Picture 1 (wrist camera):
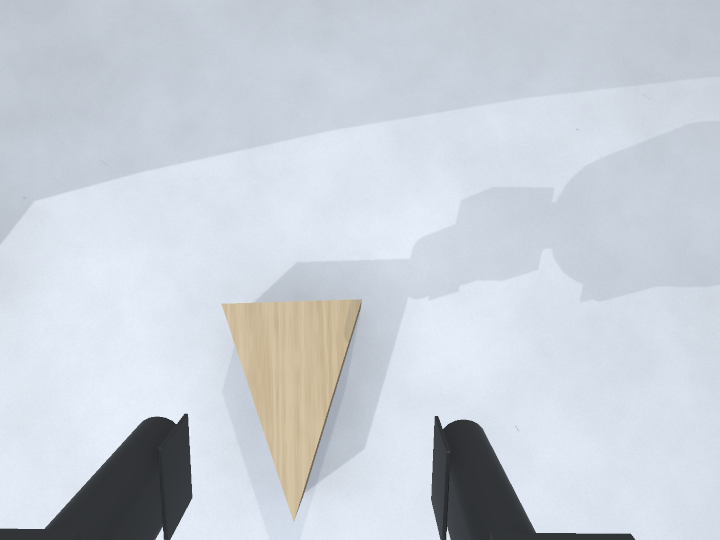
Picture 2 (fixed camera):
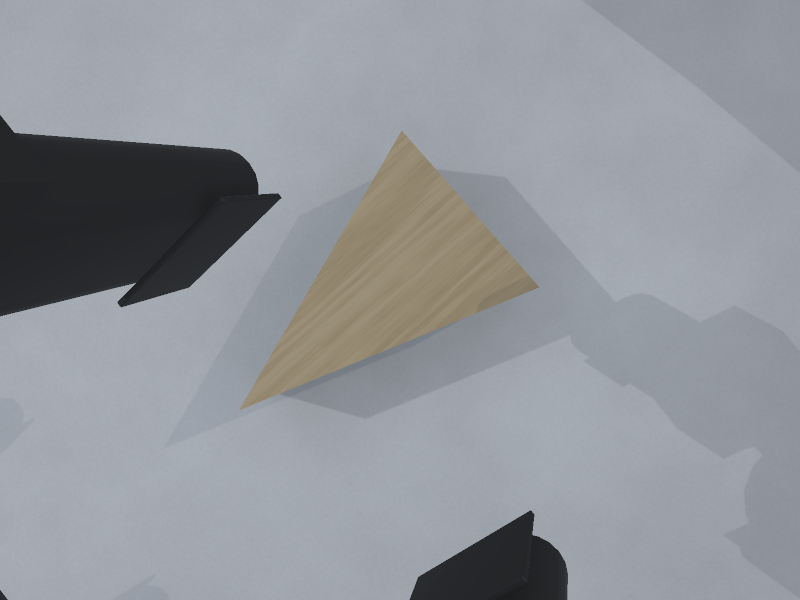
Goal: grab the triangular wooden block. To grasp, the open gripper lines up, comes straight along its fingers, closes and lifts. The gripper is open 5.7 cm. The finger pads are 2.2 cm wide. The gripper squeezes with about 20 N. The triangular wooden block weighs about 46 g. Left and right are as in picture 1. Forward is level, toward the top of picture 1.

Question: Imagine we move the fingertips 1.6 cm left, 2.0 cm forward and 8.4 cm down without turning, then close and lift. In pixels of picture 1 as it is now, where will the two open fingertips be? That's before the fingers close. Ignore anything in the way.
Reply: [223, 364] and [361, 365]

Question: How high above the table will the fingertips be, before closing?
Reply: 1.6 cm

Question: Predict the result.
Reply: It's held firmly, and lifts cleanly.

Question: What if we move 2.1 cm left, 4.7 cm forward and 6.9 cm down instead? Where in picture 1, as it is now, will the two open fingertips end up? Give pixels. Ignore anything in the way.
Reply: [203, 294] and [348, 295]

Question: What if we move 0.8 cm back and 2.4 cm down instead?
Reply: [217, 467] and [419, 468]

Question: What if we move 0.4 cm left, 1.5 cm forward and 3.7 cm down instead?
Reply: [219, 382] and [400, 384]

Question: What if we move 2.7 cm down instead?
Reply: [221, 437] and [418, 439]

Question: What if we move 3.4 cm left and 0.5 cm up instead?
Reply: [31, 461] and [287, 463]

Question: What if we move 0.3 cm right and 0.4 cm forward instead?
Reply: [205, 439] and [445, 441]
